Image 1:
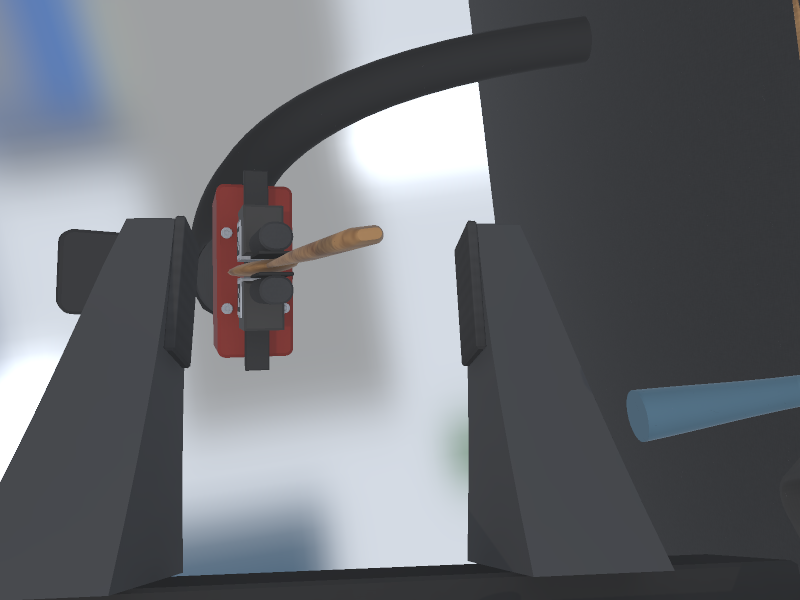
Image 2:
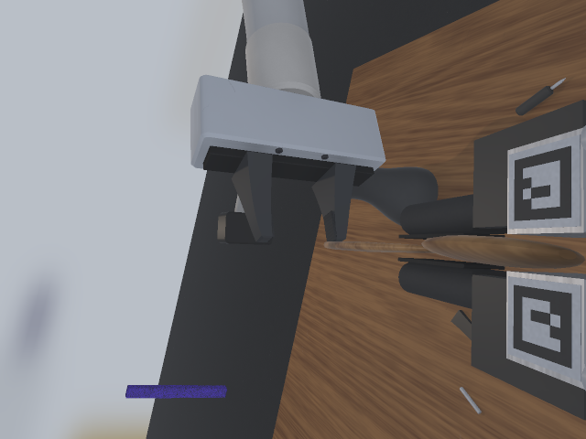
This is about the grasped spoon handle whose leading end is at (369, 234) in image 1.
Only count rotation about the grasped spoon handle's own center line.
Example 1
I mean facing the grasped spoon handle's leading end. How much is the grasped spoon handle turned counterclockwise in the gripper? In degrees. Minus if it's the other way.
8.3
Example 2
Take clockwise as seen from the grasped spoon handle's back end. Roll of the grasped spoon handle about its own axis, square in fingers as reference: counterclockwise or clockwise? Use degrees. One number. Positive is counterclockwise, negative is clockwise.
-8.3
